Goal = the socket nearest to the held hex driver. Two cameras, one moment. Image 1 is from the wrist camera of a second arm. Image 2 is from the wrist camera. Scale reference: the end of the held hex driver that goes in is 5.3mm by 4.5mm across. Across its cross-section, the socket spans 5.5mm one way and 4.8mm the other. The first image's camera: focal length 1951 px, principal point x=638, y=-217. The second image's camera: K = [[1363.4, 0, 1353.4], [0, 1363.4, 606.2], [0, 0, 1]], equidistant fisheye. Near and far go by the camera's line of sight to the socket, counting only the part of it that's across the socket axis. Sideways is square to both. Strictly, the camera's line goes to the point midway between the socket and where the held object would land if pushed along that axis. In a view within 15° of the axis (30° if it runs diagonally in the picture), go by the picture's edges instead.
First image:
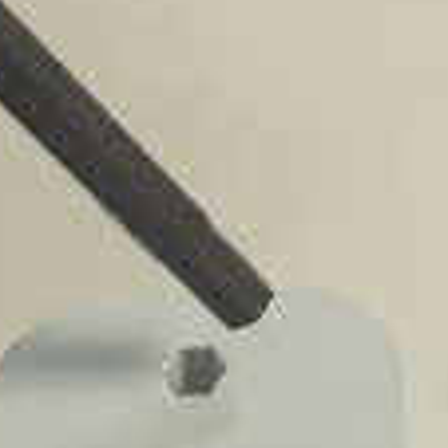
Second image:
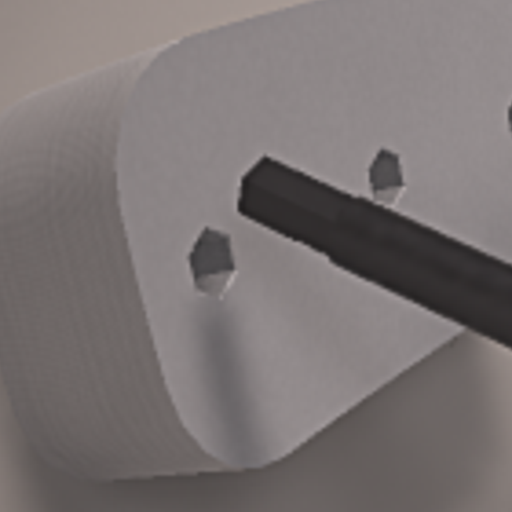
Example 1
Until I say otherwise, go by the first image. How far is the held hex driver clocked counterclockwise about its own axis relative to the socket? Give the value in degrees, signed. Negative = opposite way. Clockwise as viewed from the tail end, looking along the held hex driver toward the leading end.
-3.7

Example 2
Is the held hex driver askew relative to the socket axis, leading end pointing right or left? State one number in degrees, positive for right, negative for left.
26.7

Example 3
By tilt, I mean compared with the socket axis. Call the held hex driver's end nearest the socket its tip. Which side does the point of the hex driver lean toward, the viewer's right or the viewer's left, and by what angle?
The viewer's right, 26.7°

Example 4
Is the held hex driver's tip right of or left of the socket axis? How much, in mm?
Right, 5.2 mm

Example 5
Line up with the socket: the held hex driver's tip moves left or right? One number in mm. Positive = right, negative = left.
-5.2
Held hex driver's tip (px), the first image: x=249, y=306
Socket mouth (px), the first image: x=193, y=370
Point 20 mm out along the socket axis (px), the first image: x=169, y=213
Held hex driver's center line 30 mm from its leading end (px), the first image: x=33, y=86
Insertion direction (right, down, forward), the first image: [-0.04, 0.80, 0.60]
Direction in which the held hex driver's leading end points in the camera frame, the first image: [0.42, 0.70, 0.58]
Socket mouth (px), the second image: x=213, y=263
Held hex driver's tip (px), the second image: x=255, y=186
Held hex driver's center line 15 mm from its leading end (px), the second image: x=399, y=254
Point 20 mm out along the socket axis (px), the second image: x=392, y=230
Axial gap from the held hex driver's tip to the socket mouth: 7.4 mm
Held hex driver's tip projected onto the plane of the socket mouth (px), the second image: x=194, y=201
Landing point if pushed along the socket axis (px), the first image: x=255, y=361

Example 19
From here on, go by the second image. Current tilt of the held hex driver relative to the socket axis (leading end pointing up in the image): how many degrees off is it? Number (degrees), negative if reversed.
26.9

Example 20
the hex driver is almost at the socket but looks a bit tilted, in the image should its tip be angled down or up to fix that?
its tip should be angled down.

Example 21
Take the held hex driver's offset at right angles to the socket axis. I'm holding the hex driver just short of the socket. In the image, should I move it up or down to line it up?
down

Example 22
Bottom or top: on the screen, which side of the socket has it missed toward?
top

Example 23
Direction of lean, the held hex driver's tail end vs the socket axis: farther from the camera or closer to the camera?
Farther

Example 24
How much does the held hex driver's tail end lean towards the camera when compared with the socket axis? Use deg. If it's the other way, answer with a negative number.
-4.3
